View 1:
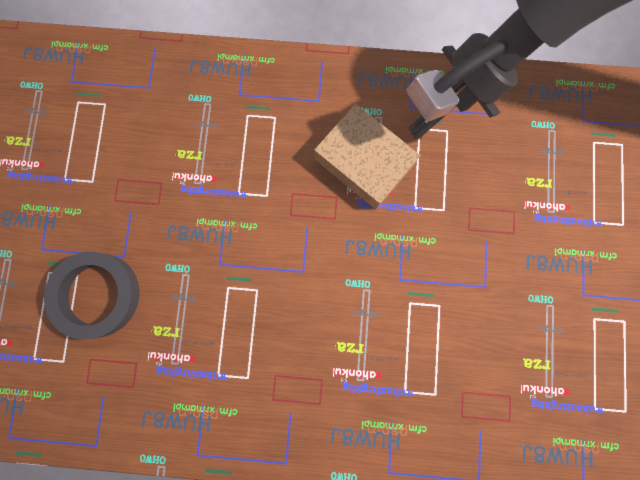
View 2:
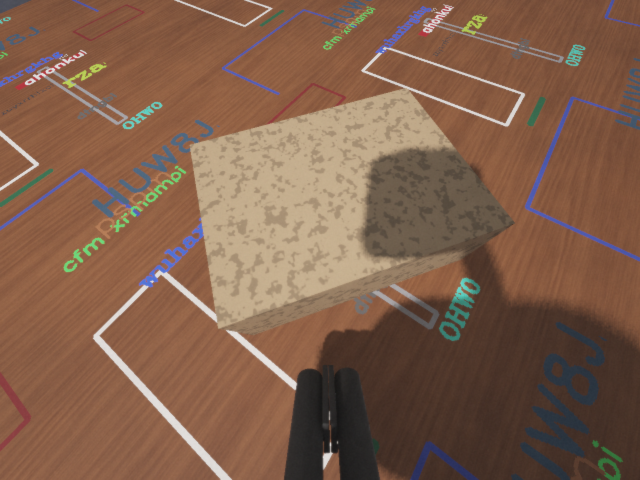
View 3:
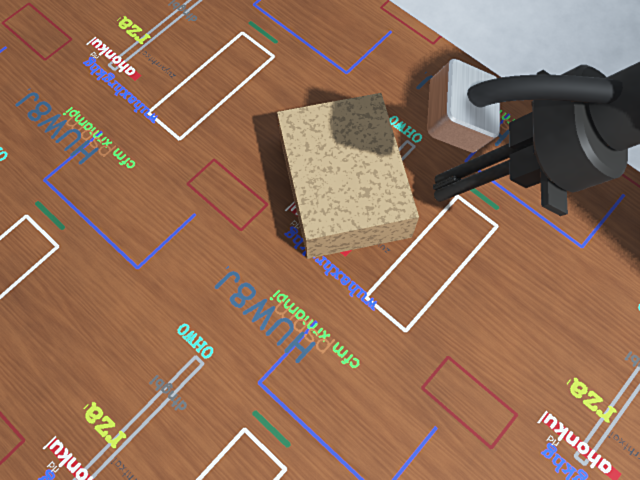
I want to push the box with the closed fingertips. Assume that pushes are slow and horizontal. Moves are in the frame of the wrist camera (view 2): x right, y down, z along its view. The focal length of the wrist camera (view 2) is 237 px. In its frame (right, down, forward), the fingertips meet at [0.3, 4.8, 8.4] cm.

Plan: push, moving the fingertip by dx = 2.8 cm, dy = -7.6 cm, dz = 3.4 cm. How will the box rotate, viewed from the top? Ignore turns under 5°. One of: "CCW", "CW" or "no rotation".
CCW

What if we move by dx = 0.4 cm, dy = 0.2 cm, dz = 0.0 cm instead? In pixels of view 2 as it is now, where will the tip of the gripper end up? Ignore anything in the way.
[340, 382]

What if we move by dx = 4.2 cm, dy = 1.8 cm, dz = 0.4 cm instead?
[440, 419]
